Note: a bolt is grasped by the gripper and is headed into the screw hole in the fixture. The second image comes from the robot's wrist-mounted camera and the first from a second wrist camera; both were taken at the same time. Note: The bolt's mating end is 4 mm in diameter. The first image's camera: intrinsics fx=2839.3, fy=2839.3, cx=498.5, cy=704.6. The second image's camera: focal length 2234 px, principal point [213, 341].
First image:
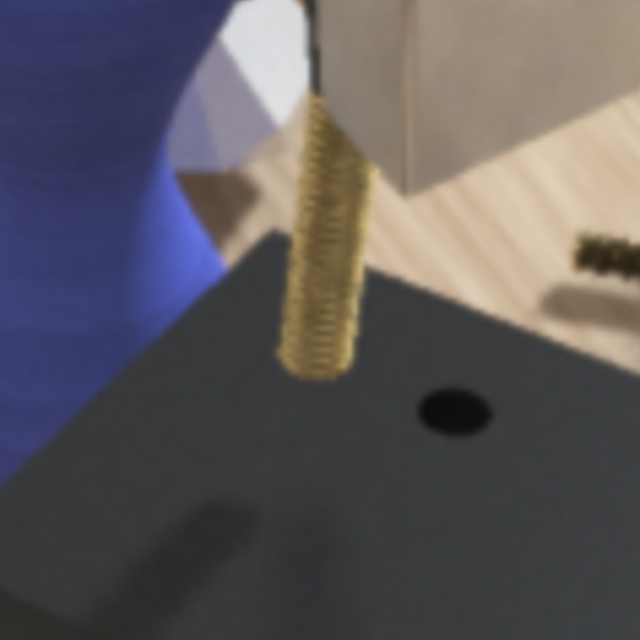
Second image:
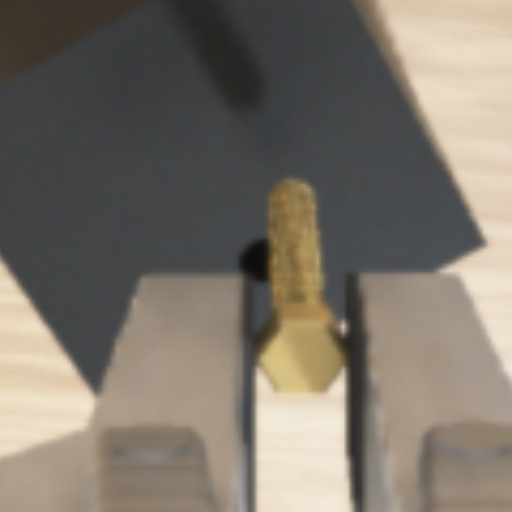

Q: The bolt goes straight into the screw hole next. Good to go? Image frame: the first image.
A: Not yet. Tilt the bolt's back end 3° left and 5° to the far side, pivoting on its tip. Shift the bolt 8.1 mm right and 3.7 mm to the far side. Then guide it straight in.
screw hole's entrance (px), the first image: [454, 412]
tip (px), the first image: [315, 358]
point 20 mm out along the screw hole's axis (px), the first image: [481, 121]
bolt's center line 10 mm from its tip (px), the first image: [332, 221]
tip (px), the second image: [291, 200]
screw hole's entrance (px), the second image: [263, 261]
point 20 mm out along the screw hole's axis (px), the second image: [294, 372]
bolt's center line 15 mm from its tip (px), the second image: [296, 282]
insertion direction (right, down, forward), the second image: [-0.11, -0.48, 0.87]
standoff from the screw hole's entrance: 6.2 mm
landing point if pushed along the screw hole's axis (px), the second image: [281, 170]
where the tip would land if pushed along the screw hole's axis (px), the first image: [311, 443]
